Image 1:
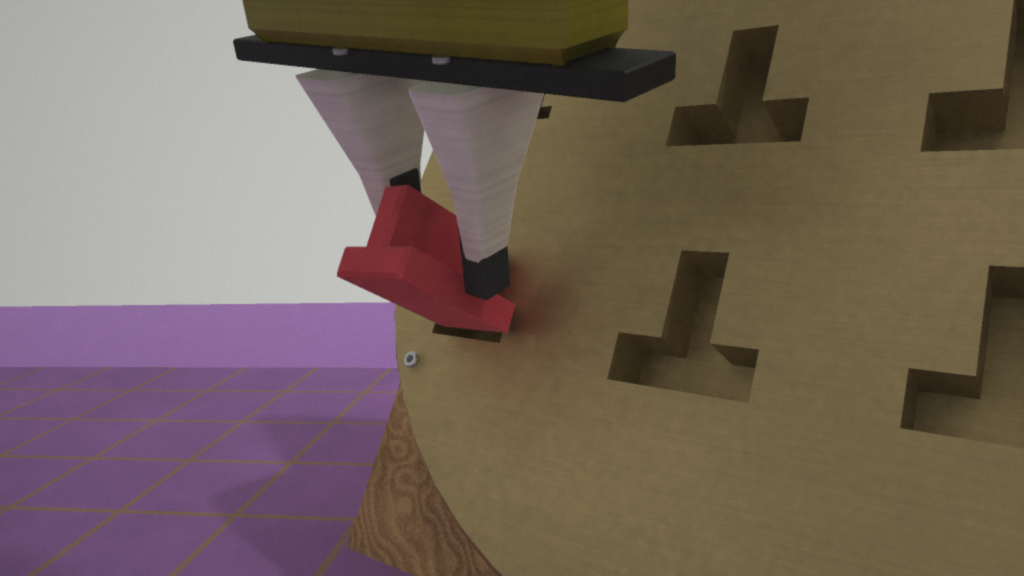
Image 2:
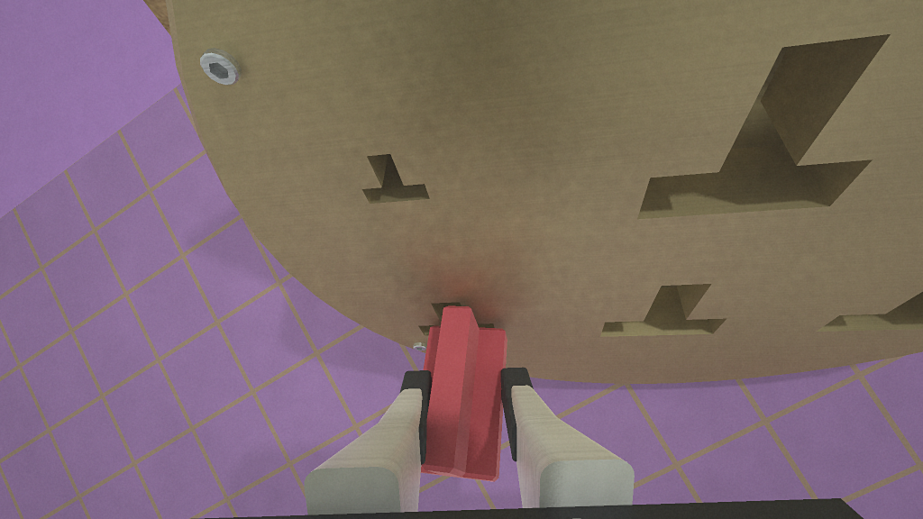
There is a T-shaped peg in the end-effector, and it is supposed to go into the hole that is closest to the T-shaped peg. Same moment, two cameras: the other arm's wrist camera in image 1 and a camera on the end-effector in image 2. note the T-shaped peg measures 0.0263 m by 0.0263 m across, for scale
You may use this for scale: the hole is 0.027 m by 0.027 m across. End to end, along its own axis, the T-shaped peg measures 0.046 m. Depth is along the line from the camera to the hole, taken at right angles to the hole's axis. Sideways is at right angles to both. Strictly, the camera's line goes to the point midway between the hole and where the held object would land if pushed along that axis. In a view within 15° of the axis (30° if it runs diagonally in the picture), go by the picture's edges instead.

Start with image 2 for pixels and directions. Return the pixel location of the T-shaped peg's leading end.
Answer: [465, 320]
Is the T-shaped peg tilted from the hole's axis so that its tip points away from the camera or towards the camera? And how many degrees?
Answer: 2° towards
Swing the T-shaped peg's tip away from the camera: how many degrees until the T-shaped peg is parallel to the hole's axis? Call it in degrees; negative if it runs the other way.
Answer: 2
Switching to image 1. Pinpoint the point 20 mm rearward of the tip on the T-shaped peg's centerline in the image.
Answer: [444, 265]
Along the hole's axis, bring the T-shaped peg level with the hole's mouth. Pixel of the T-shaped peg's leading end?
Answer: [490, 291]
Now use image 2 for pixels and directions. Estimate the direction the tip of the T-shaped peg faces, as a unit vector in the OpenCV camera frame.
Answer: [0.11, -0.86, 0.50]
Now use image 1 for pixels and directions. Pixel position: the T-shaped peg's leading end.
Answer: [488, 289]
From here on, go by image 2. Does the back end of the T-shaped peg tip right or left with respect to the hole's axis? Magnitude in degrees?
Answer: 4° left
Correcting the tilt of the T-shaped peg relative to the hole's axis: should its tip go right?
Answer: no
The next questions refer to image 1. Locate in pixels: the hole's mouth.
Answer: [477, 296]
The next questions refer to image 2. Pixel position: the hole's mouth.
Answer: [453, 320]
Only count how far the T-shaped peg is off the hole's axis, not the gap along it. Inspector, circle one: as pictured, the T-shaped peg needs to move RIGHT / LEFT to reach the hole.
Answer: Left
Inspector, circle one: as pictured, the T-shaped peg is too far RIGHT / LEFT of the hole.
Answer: Right
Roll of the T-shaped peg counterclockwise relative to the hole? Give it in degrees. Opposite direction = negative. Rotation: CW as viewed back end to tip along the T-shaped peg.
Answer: 1
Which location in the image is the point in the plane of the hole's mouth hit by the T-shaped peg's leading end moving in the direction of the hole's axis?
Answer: [465, 317]
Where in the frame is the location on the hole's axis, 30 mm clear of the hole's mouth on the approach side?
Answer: [447, 411]
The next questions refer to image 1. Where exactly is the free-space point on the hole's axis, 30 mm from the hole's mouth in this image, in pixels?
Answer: [416, 258]
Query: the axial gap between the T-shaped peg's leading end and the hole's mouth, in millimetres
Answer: 1
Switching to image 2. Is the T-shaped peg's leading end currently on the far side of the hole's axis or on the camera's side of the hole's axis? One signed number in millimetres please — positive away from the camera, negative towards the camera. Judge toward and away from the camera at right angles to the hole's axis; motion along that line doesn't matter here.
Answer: -3
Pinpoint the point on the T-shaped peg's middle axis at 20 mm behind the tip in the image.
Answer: [457, 381]
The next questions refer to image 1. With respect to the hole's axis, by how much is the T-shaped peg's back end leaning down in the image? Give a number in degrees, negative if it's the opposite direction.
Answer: 3
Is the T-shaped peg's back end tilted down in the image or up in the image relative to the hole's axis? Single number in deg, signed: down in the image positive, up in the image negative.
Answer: 3
